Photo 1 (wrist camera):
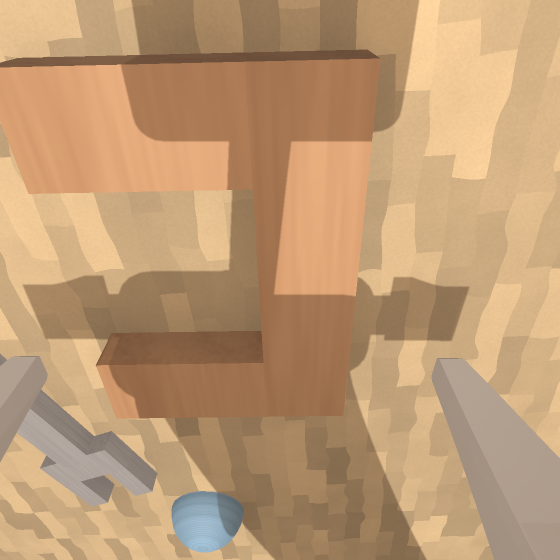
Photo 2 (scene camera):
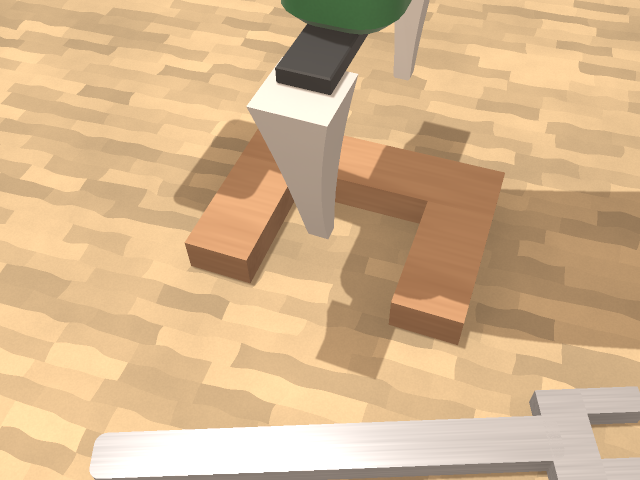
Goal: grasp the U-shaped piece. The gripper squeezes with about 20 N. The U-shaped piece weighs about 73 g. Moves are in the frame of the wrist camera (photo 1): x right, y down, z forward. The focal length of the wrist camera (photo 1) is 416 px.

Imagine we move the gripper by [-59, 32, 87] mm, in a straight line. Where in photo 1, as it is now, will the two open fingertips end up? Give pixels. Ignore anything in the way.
[23, 395] and [237, 396]

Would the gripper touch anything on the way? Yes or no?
Yes
